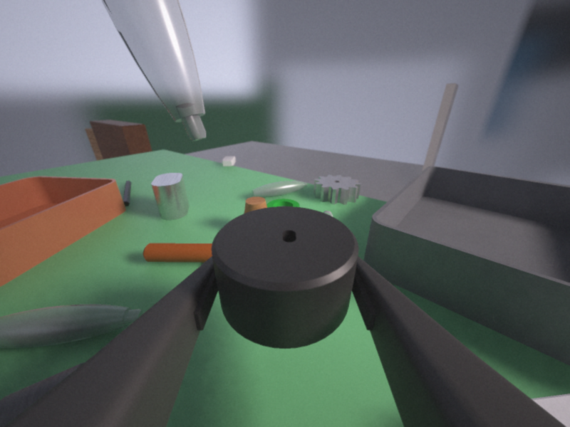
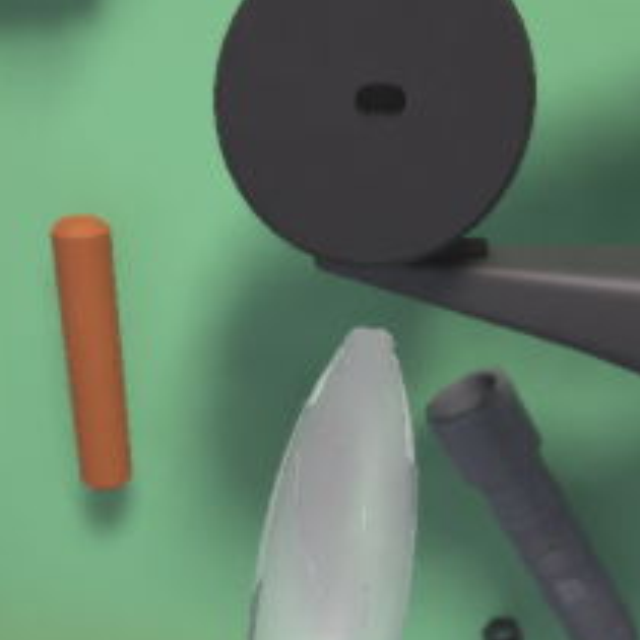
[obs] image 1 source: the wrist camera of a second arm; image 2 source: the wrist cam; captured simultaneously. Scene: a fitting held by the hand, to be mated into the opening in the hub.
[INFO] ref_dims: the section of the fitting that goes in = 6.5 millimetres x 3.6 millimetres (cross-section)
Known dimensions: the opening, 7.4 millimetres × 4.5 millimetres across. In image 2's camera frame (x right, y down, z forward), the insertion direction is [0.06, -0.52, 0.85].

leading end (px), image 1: [199, 139]
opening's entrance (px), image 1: [289, 235]
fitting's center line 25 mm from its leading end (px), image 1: [154, 29]
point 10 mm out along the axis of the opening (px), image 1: [289, 208]
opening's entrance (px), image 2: [380, 101]
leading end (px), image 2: [370, 337]
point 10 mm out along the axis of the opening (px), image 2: [380, 112]
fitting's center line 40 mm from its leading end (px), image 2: [333, 573]
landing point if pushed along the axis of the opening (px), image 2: [370, 267]
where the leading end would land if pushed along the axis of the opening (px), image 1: [214, 234]

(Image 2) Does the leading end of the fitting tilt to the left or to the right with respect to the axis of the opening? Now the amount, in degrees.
right, 5°

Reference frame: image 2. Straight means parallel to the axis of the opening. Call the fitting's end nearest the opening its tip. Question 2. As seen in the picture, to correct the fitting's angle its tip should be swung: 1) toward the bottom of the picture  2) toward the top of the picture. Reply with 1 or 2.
1

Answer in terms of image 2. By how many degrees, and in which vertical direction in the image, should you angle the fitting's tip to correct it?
16° down

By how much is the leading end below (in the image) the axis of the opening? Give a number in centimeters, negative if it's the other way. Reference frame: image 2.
2.44

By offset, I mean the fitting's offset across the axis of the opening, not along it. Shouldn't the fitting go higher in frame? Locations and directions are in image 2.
Yes

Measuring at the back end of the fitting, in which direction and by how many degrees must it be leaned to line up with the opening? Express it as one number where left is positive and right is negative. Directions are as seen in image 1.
-15°
